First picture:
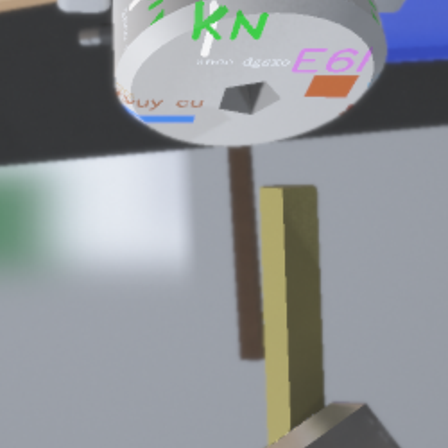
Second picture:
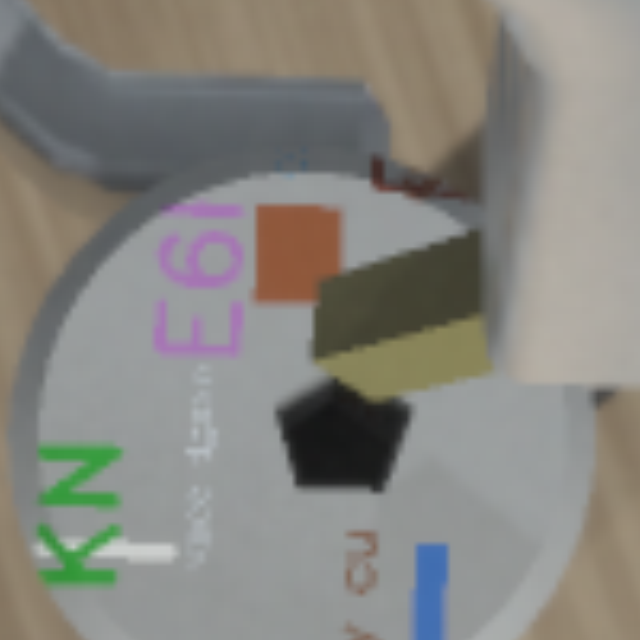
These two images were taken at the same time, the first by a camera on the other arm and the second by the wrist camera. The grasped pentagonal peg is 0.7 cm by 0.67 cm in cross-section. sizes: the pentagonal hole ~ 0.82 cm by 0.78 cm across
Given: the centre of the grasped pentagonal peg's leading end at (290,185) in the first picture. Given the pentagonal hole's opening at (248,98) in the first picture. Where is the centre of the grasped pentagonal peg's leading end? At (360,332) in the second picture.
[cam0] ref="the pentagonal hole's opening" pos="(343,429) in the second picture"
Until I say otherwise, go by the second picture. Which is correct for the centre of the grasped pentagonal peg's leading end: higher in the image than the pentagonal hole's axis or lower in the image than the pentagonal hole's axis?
higher
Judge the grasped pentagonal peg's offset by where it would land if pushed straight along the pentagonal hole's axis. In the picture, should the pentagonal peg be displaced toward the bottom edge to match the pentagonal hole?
Yes
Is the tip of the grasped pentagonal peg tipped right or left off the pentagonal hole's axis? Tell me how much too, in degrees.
29° left
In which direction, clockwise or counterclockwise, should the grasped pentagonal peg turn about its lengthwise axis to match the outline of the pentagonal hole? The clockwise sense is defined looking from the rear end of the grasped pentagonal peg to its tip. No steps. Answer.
counterclockwise
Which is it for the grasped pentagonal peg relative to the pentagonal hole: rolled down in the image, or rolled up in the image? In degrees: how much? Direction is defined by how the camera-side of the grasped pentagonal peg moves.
23° up
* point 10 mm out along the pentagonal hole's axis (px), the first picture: (258,165)
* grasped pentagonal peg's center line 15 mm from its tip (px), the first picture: (294,307)
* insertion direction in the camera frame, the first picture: [0.01, -0.86, 0.51]
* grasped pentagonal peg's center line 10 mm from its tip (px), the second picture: (468,302)
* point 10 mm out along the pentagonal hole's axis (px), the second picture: (351,408)
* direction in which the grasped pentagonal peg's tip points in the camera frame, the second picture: [-0.47, 0.00, 0.89]
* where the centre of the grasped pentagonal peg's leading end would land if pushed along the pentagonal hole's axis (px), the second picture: (349,365)
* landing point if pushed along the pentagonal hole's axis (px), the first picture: (275,99)
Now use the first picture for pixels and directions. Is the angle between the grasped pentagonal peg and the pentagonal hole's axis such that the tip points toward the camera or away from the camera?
toward
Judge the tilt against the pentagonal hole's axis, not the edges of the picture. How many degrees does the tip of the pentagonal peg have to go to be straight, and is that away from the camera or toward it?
28°, away from the camera
